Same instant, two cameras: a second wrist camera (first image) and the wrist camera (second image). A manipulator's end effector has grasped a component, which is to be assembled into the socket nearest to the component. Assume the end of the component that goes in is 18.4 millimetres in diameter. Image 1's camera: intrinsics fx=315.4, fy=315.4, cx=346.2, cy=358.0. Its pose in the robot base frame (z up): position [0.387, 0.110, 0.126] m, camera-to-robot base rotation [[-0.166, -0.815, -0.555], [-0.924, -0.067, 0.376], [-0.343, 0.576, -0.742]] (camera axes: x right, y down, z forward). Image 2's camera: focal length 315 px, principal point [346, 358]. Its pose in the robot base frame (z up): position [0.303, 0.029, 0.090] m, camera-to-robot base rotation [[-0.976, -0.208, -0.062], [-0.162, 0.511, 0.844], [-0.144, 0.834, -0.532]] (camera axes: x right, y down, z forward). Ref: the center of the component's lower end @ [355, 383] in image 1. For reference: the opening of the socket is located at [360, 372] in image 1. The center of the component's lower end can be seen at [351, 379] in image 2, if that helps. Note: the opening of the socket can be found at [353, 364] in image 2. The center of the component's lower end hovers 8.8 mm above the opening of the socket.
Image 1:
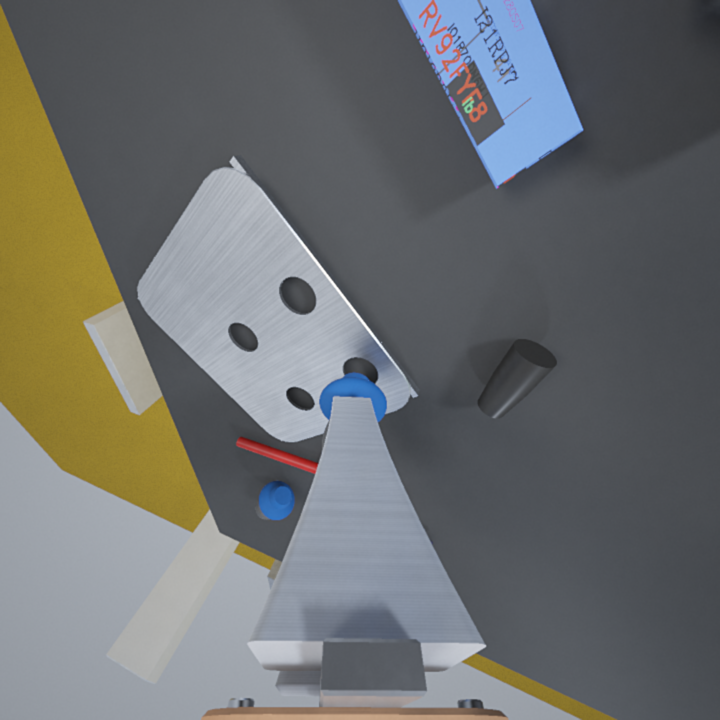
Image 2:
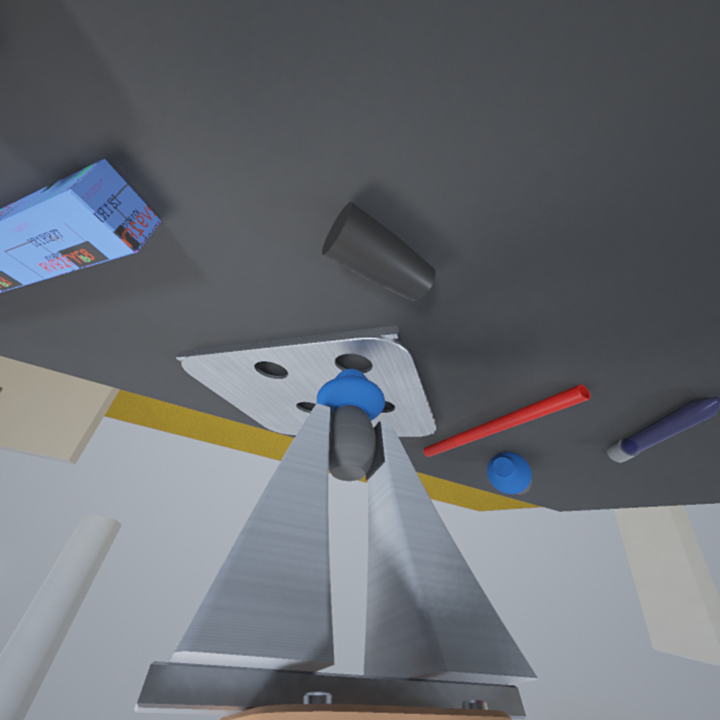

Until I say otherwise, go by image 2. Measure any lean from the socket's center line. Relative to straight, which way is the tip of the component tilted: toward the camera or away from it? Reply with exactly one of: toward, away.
away
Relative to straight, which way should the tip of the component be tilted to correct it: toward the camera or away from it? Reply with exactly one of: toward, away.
toward
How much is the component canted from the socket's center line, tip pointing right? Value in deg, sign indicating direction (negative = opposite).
-5
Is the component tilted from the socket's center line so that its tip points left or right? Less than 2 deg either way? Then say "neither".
Left
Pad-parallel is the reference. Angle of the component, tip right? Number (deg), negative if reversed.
0
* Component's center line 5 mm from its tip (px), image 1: [354, 390]
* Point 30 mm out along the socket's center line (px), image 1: [339, 413]
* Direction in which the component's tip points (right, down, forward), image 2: [0.04, -0.69, 0.72]
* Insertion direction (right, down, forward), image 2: [0.14, -0.83, 0.53]
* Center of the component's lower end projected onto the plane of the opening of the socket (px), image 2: [353, 364]
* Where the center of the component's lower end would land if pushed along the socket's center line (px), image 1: [360, 372]
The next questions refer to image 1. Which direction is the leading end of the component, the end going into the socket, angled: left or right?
left
